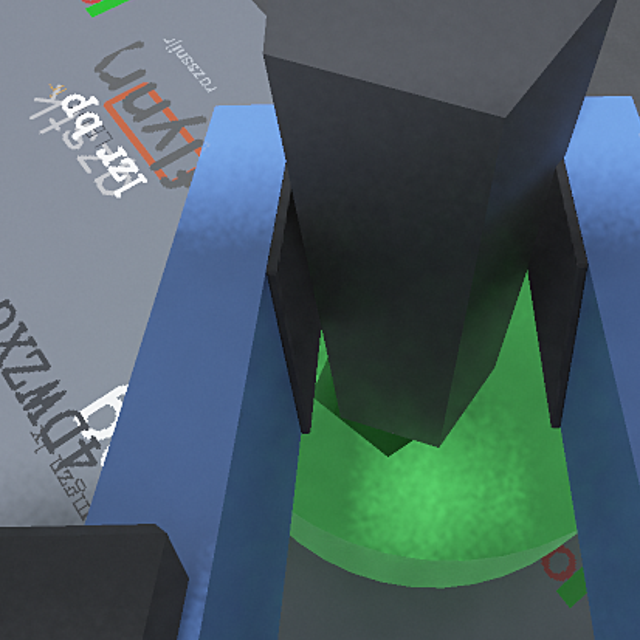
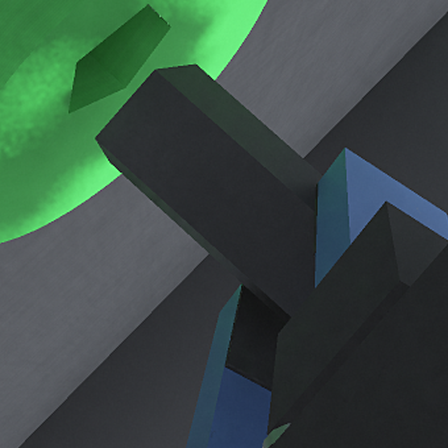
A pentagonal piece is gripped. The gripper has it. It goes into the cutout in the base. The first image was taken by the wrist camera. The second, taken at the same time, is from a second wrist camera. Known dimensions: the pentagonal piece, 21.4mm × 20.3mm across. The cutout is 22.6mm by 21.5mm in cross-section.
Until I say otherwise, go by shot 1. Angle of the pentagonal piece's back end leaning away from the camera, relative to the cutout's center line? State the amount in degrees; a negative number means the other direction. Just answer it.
-1
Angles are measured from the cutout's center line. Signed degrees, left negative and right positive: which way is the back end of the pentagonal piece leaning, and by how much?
-2°
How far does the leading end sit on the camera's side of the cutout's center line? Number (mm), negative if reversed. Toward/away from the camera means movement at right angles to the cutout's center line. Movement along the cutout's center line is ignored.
2
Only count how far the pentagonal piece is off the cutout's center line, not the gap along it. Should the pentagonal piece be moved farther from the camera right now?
Yes
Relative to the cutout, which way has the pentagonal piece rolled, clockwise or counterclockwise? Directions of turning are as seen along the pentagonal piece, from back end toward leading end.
counterclockwise
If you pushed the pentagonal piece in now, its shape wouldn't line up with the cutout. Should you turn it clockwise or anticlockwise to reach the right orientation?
Turn it clockwise.
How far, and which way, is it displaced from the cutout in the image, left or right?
2 mm right
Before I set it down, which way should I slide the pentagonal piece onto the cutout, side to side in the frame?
Left
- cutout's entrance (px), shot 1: (391, 374)
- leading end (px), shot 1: (410, 368)
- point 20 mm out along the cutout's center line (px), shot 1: (396, 318)
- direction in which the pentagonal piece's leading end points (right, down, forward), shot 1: [-0.03, 0.46, 0.89]
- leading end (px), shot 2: (145, 110)
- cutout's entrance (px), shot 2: (119, 59)
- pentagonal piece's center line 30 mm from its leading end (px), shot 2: (287, 238)
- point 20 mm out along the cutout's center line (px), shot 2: (209, 144)
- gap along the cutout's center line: 9 mm
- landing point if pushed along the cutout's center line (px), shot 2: (103, 71)
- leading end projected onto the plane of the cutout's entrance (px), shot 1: (407, 390)
